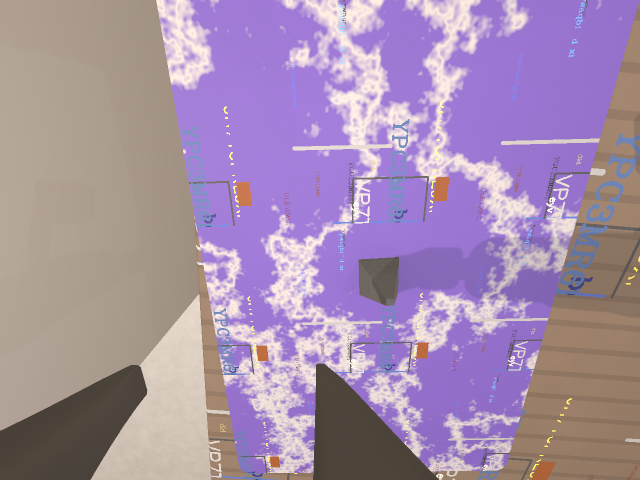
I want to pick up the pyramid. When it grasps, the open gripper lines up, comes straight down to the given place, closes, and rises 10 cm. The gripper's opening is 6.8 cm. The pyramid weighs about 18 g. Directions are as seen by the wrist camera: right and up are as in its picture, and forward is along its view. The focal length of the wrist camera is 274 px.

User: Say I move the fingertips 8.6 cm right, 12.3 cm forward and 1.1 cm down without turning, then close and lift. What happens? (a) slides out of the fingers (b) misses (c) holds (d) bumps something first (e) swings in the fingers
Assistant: b

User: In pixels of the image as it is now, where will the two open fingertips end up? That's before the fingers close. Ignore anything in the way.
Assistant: (339, 318) and (420, 317)

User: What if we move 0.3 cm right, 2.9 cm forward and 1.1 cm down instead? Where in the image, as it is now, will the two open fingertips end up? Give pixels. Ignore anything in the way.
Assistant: (186, 370) and (322, 369)
